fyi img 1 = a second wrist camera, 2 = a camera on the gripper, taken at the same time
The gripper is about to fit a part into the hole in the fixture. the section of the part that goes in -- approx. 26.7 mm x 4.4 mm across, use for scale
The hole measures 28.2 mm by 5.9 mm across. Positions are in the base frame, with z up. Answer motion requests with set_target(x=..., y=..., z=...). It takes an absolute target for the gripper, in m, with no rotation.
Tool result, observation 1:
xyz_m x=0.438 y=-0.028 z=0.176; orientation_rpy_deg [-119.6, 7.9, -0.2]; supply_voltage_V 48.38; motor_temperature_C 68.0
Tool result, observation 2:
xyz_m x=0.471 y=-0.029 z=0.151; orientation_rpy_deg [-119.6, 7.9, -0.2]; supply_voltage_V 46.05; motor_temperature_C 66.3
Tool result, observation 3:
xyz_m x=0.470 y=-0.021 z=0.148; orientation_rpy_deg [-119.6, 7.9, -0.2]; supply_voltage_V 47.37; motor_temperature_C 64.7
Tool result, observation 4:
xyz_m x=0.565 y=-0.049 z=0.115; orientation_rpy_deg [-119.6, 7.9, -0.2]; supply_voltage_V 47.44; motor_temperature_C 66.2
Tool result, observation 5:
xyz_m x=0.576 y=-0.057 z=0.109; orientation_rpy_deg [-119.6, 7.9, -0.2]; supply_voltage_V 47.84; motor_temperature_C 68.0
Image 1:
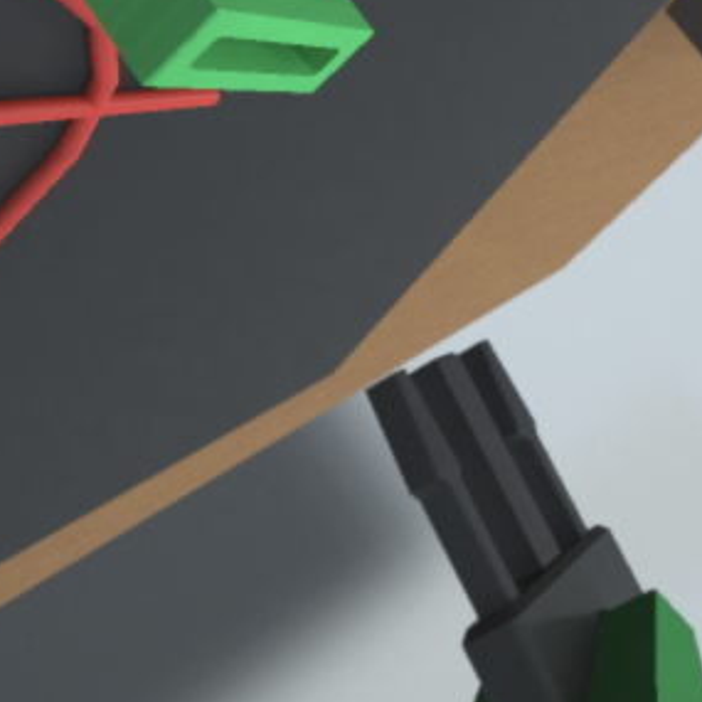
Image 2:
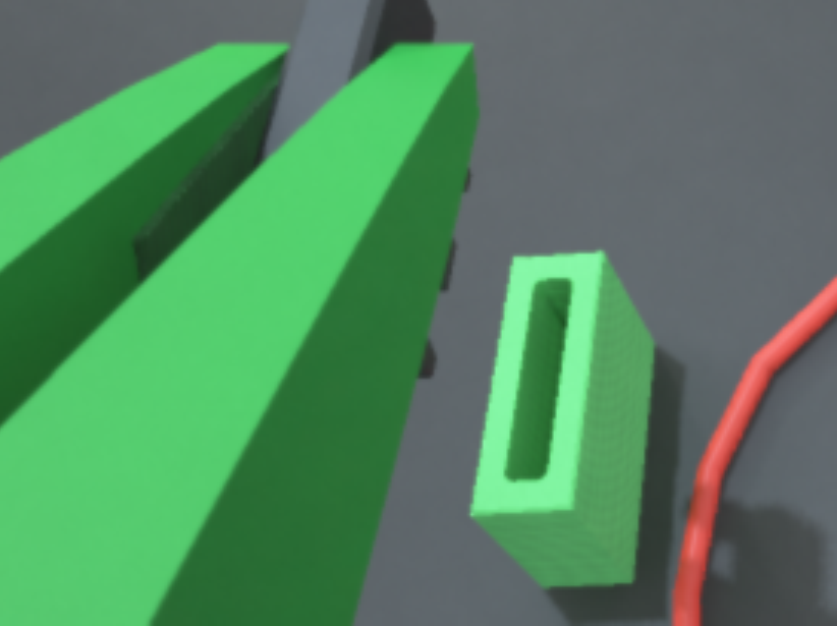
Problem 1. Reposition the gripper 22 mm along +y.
set_target(x=0.576, y=-0.035, z=0.109)
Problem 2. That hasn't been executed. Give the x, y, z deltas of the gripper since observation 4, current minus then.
x=0.011 y=-0.008 z=-0.006
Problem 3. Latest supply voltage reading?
47.84 V
